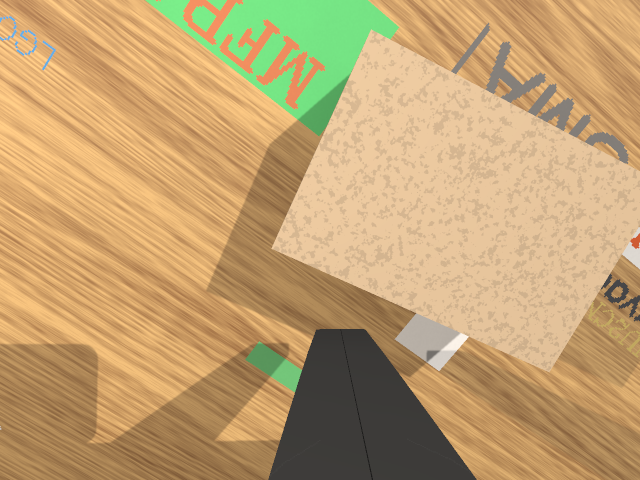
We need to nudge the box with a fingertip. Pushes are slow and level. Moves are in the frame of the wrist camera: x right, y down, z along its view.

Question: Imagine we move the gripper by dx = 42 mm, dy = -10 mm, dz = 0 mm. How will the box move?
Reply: It slides, and turns counterclockwise by about 15° (seen from above).
